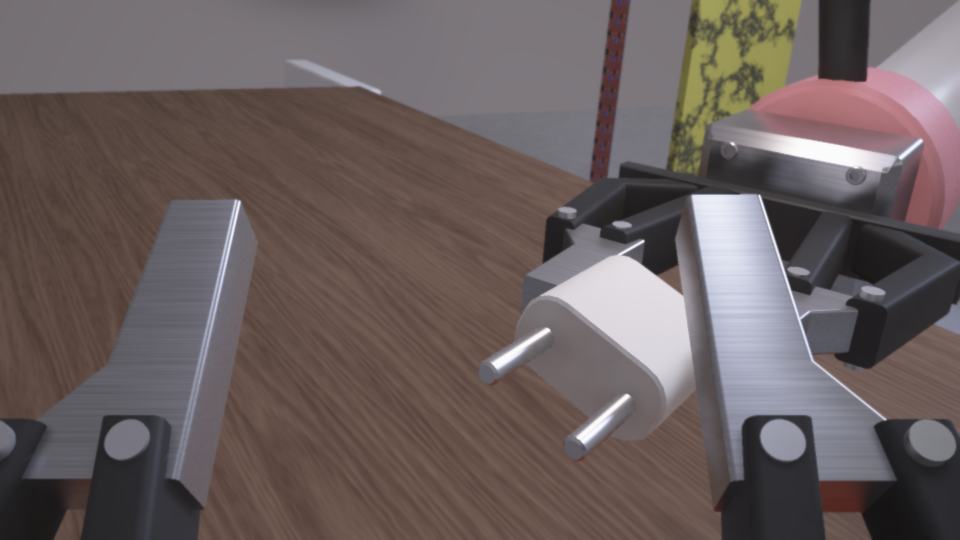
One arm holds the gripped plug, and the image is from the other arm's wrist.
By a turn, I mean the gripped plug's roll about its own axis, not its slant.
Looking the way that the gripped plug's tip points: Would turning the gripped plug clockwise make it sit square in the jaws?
Yes
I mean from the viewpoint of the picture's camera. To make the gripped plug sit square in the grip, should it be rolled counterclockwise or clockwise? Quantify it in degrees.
22.4° counterclockwise
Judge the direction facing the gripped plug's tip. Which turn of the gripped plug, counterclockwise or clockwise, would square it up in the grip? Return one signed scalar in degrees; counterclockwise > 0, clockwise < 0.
22.4
